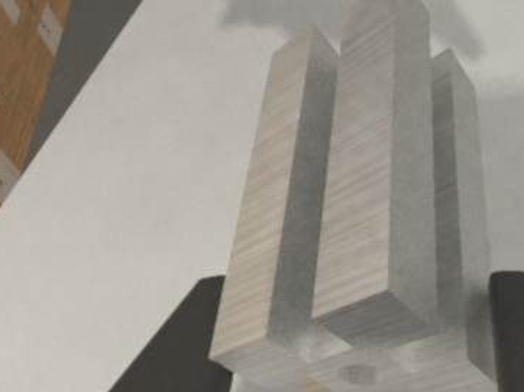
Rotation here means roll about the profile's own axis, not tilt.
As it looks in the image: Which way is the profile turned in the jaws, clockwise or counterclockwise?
counterclockwise
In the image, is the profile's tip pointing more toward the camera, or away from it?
away
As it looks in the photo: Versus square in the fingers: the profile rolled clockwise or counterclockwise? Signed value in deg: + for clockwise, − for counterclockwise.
-32
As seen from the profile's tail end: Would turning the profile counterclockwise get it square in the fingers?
no
